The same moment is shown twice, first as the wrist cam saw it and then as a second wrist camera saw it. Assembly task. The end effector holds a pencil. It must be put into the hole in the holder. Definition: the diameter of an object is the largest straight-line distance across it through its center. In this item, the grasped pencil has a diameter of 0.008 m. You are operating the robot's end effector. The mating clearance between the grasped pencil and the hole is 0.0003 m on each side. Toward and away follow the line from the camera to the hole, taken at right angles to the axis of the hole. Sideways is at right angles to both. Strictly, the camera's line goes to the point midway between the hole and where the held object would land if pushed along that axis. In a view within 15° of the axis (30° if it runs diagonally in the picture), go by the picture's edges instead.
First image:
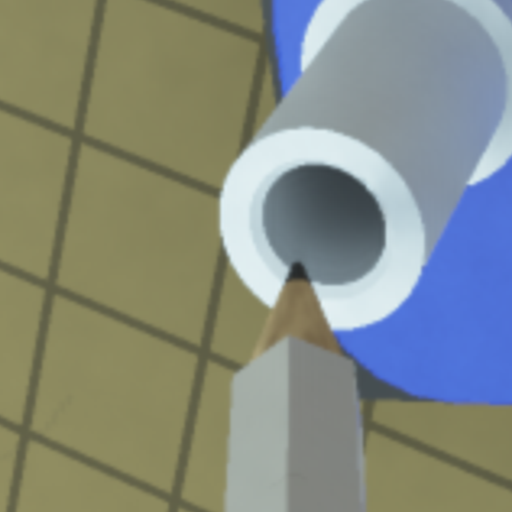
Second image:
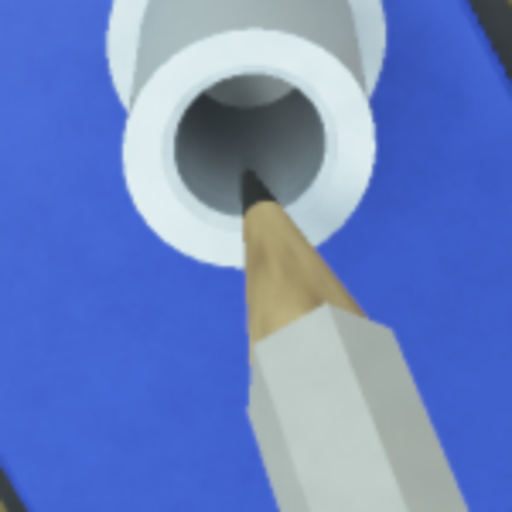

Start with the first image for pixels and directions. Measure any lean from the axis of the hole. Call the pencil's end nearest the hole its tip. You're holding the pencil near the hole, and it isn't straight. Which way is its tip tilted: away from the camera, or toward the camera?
away
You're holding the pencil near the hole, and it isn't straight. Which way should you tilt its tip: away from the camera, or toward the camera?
toward
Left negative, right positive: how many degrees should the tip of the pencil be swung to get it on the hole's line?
13°
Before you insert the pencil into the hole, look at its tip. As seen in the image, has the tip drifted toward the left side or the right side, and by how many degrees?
The left side, 13 degrees
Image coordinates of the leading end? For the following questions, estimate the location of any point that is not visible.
[297, 267]
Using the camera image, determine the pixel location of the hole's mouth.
[320, 229]
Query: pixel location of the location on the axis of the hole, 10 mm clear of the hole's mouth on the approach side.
[274, 303]
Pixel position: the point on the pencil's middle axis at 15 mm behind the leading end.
[297, 373]
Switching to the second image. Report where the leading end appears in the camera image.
[247, 175]
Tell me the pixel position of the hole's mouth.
[250, 149]
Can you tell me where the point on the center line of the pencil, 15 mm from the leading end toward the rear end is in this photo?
[304, 329]
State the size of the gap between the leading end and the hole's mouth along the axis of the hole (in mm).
5.0
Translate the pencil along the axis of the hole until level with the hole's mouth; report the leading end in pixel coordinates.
[247, 149]
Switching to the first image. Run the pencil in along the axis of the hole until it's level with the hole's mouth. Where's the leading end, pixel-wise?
[320, 231]
